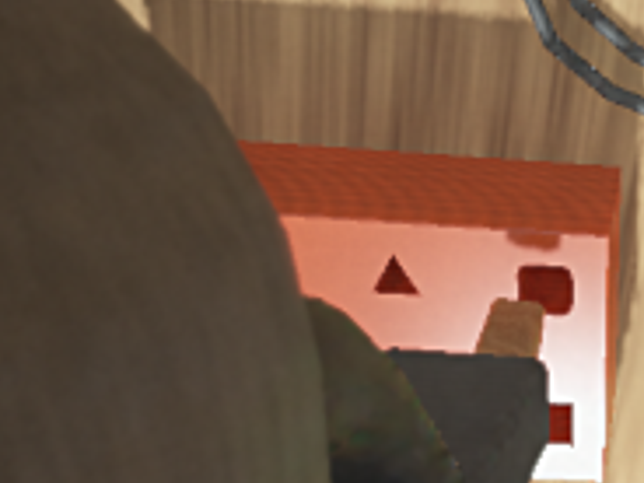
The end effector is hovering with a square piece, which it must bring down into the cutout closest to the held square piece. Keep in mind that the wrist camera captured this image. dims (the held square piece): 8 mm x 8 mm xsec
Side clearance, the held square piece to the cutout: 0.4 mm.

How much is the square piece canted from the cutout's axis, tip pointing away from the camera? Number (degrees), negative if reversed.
+12.0

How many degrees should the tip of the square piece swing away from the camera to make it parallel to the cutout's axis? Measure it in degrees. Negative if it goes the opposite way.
-12.0
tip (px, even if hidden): (516, 325)
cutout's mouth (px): (545, 290)
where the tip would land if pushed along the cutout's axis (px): (527, 289)
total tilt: 12.0°
